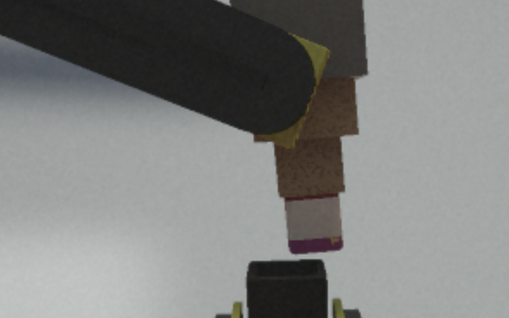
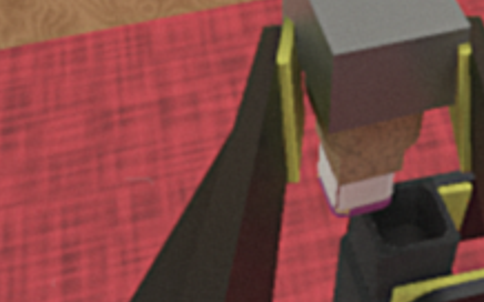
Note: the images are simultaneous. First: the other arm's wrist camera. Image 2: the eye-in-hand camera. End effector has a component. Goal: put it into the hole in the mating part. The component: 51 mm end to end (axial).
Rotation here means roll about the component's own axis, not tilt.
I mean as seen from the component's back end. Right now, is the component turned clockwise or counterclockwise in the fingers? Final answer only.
counterclockwise
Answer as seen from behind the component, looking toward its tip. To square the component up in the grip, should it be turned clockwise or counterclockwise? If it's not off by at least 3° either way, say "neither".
clockwise
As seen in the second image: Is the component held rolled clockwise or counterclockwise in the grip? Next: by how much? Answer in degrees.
counterclockwise, 17.3°
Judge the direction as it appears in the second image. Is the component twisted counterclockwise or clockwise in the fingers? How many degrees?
counterclockwise, 17.3°
